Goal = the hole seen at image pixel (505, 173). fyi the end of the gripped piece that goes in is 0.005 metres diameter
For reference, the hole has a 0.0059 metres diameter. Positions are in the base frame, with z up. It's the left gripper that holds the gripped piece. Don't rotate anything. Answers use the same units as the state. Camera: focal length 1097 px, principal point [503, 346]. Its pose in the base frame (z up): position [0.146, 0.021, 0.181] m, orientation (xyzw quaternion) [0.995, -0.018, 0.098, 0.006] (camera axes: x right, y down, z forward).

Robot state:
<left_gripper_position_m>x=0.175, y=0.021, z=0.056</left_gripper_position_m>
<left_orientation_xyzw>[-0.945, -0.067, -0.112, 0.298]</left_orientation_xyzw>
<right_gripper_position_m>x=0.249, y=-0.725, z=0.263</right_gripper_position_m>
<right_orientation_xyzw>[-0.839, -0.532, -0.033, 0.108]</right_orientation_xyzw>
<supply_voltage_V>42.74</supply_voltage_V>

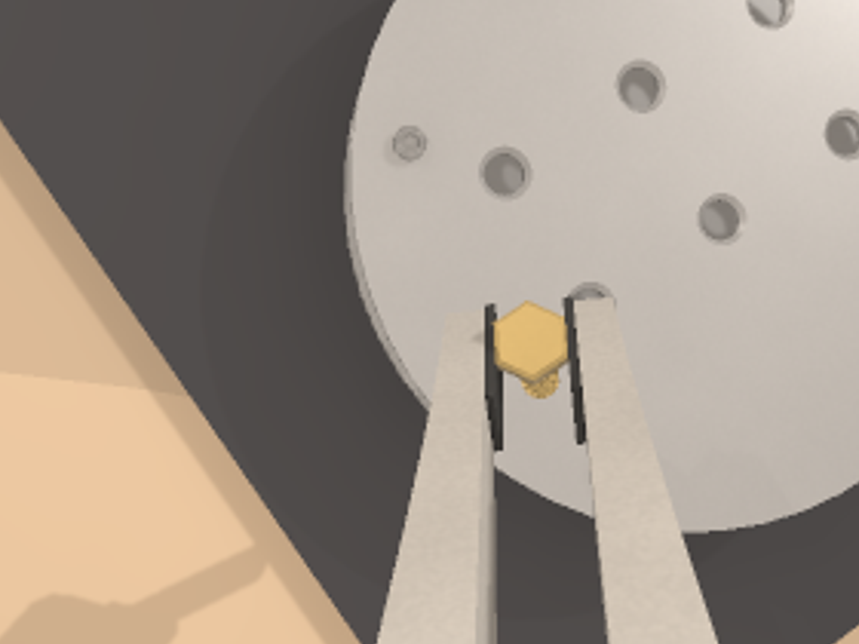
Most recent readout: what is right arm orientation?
[-0.839, -0.532, -0.033, 0.108]

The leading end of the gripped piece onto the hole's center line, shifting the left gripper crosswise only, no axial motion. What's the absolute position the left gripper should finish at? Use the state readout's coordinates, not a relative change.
x=0.174, y=0.049, z=0.056

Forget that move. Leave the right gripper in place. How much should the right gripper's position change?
x=0.000, y=0.000, z=0.000
